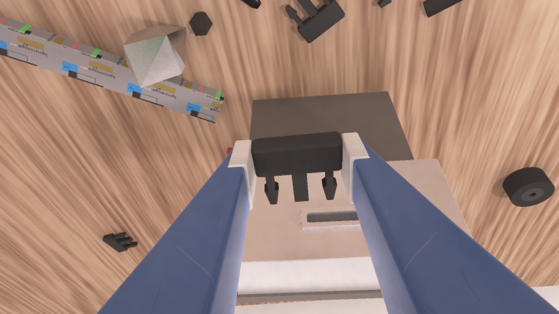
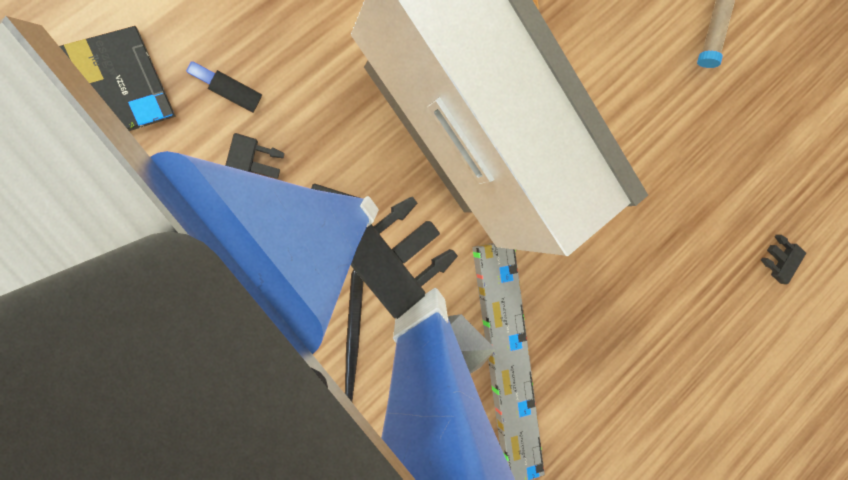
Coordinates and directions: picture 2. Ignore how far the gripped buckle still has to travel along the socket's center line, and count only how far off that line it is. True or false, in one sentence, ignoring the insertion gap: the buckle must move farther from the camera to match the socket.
True, it must move farther from the camera.

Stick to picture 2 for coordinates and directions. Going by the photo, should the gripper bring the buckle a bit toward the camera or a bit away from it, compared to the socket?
A bit away from the camera, 7.9 mm.

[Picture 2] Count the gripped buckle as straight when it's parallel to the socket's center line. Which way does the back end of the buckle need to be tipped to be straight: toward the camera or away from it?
The back end needs to be tipped toward the camera.

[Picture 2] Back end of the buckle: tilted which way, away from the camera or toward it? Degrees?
Away from the camera, 3°

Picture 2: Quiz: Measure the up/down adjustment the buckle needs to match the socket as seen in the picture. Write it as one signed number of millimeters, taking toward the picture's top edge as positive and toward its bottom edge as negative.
+19.2 mm

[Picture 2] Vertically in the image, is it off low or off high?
Low
